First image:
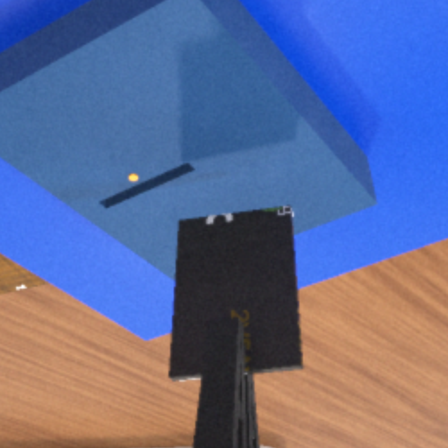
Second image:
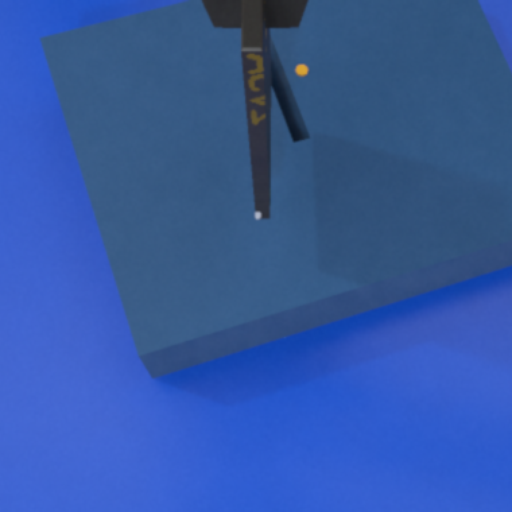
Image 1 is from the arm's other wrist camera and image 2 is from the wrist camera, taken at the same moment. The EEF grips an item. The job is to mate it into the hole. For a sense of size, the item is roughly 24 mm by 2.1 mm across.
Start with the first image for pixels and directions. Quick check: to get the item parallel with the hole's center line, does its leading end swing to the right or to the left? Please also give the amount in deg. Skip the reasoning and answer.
1° left

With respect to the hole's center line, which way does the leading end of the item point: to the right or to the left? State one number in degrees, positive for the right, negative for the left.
1

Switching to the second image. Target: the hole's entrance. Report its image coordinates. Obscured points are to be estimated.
(277, 77)

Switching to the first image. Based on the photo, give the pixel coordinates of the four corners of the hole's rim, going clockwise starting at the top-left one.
(98, 202), (187, 162), (195, 169), (106, 208)

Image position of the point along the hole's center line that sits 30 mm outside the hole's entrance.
(134, 315)

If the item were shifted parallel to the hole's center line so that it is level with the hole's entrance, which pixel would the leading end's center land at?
(233, 177)

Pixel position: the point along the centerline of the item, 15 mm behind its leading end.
(235, 282)

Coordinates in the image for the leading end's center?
(234, 214)

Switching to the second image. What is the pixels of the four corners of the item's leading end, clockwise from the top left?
(257, 78), (271, 78), (270, 219), (255, 219)

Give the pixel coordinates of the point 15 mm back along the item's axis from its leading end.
(259, 73)

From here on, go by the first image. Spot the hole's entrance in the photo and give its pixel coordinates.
(145, 186)

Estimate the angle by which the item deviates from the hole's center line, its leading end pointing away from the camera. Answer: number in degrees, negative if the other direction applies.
-3

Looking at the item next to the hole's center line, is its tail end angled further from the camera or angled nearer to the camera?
further

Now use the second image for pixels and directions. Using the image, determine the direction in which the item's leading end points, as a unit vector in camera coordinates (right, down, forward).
[0.00, 0.25, 0.97]

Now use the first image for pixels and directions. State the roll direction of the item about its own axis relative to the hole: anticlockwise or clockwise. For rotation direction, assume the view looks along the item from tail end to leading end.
clockwise

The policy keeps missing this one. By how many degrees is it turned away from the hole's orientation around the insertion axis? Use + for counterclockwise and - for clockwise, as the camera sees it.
-19°

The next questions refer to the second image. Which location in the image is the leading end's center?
(263, 147)

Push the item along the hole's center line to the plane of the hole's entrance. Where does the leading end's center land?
(263, 181)

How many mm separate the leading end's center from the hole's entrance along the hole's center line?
9.6 mm

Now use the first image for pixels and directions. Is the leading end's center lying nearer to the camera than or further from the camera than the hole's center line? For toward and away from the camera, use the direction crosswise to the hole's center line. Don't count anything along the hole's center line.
nearer

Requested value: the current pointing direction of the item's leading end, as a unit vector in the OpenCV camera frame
[0.00, -0.71, 0.71]

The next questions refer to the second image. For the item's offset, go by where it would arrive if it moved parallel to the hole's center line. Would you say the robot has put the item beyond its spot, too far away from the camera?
No

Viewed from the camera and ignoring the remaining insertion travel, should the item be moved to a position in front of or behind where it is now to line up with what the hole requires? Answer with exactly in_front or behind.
behind
